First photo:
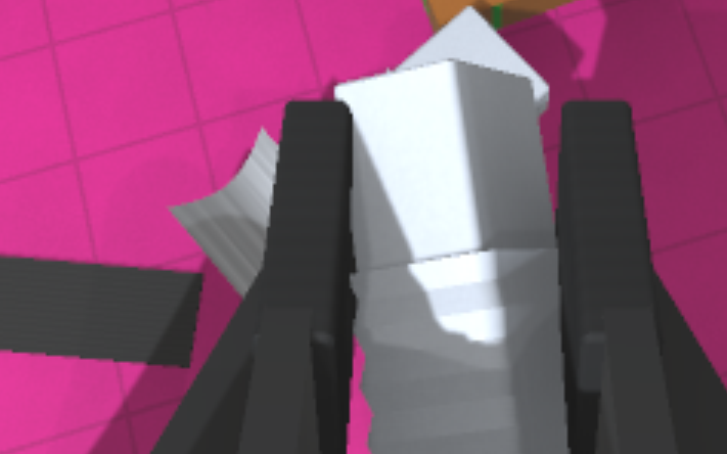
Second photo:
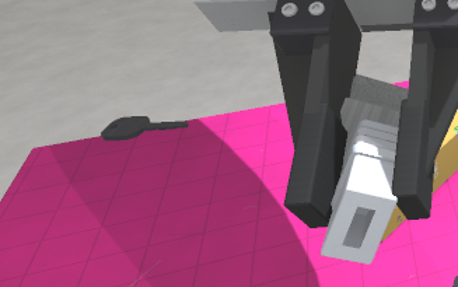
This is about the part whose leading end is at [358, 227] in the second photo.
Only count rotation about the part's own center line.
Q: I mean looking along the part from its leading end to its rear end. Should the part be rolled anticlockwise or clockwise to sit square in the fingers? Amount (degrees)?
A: 25° anticlockwise
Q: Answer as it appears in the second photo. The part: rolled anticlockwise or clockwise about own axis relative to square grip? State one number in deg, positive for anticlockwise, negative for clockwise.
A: -25
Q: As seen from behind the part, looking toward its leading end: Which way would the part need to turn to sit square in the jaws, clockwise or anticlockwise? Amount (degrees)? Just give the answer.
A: 25° clockwise
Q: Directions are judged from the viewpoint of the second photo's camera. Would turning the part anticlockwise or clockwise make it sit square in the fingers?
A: Anticlockwise
